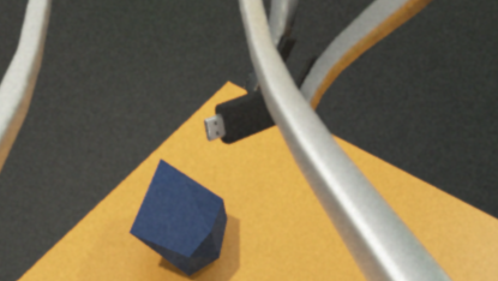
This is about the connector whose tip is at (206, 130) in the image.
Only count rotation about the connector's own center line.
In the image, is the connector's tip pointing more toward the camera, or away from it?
Toward

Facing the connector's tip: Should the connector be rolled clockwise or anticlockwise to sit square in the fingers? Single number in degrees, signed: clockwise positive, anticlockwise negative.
32

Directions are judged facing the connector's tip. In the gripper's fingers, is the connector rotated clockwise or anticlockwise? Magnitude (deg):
Anticlockwise, 32°
